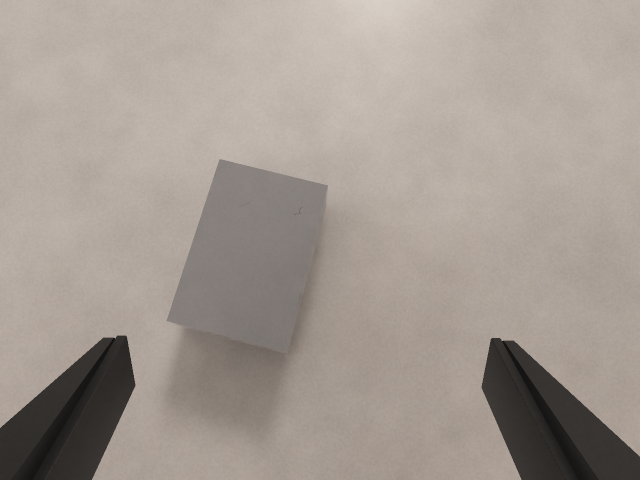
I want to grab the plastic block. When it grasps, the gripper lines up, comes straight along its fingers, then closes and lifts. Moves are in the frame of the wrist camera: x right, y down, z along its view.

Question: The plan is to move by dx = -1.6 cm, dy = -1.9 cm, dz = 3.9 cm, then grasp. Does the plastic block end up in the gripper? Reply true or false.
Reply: true
